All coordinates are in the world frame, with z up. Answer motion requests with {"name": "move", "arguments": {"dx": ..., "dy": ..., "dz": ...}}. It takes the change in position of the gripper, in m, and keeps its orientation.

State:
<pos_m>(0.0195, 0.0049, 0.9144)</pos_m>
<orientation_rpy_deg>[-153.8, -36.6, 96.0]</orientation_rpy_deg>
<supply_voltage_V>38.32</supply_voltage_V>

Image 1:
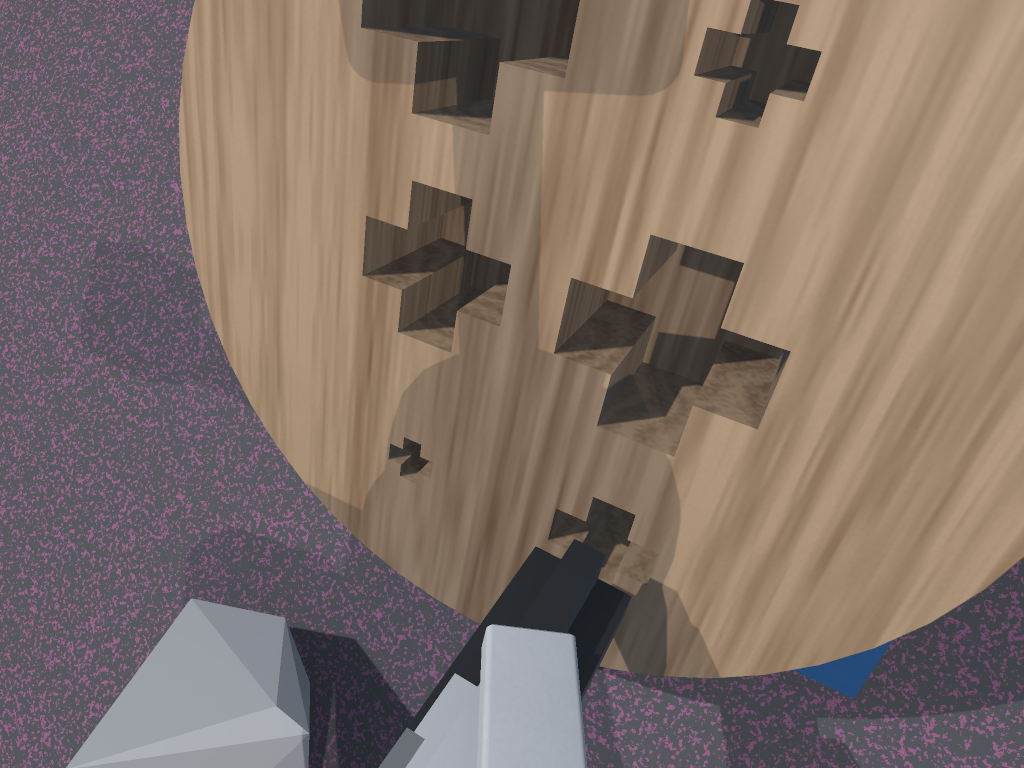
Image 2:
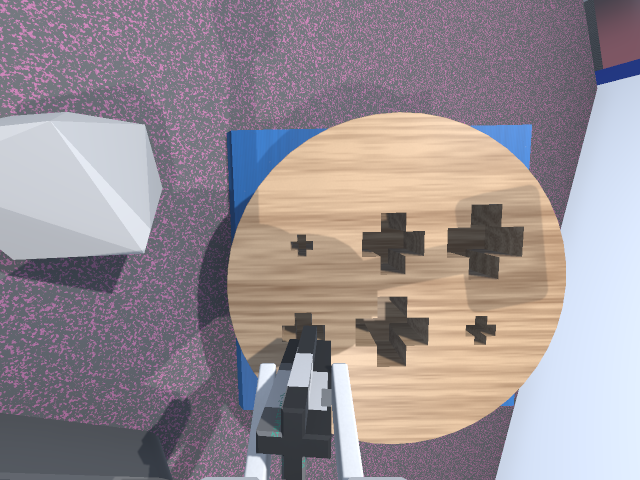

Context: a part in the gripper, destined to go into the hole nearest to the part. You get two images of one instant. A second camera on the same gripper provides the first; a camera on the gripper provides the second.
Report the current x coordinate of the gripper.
0.0195 m

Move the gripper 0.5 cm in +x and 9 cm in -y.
{"name": "move", "arguments": {"dx": 0.0050, "dy": -0.0900, "dz": 0.0000}}
